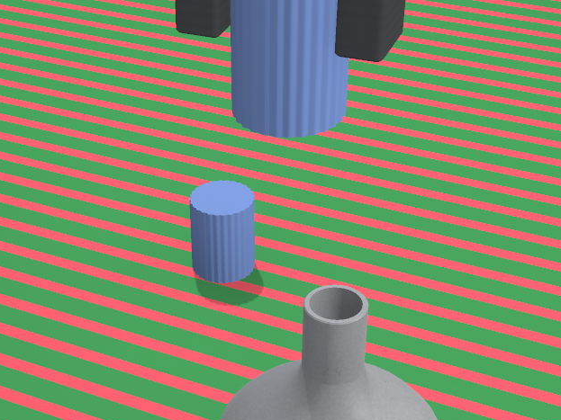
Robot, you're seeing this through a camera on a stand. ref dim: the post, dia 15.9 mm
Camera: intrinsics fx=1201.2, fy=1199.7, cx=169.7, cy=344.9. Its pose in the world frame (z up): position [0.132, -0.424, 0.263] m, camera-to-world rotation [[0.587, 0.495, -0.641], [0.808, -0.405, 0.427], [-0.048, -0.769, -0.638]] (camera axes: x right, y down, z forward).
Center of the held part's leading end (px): (288, 109)
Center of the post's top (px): (335, 303)
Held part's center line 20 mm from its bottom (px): (290, 16)
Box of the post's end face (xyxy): [303, 284, 368, 323]
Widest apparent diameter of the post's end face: 65 px
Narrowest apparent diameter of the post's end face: 39 px
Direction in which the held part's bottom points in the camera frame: [0.05, 0.77, 0.64]
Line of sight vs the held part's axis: 61°
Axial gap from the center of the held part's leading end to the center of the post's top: 61.4 mm
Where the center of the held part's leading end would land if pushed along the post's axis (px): (284, 340)
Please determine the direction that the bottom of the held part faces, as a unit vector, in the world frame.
[0.00, 0.00, -1.00]
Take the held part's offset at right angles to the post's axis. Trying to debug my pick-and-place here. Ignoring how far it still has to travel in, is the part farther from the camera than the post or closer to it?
Closer
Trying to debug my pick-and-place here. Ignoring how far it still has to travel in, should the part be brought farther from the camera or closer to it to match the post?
Farther
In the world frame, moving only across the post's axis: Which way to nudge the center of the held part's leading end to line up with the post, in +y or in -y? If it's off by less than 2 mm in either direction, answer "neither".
+y
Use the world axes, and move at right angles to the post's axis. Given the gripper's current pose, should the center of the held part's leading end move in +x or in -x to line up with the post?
-x
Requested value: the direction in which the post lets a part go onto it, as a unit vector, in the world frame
[0.00, 0.00, -1.00]
